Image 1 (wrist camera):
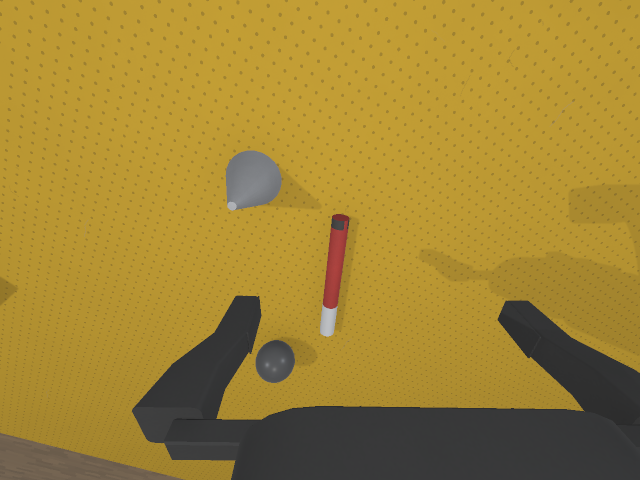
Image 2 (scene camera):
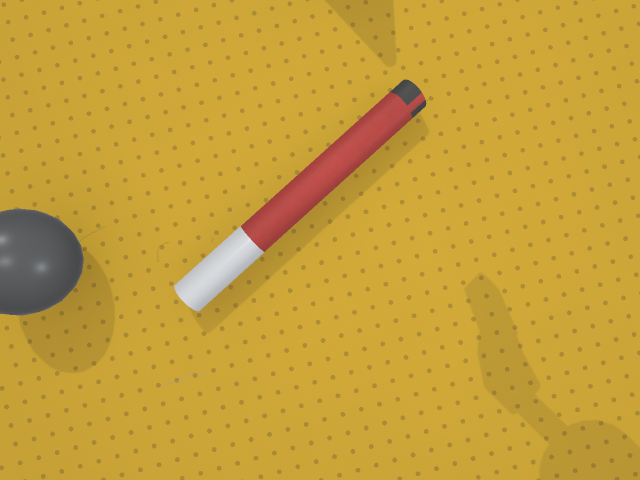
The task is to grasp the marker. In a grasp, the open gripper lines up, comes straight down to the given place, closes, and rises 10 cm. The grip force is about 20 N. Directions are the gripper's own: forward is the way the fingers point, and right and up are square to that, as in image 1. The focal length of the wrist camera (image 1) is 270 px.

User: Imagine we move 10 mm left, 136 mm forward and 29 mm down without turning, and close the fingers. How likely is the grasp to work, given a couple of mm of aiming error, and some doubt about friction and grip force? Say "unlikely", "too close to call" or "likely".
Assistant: likely

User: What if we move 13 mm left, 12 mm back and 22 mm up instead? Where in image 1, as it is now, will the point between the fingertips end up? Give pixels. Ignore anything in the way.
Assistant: [359, 282]

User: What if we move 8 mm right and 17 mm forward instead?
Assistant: [391, 284]
